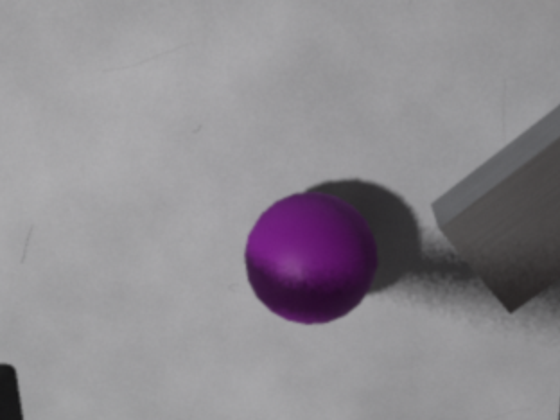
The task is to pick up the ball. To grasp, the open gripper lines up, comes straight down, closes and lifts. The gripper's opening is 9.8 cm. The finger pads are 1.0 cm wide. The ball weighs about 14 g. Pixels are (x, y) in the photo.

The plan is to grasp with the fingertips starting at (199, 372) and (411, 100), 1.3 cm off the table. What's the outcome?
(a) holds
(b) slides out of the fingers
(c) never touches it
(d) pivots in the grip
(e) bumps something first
a
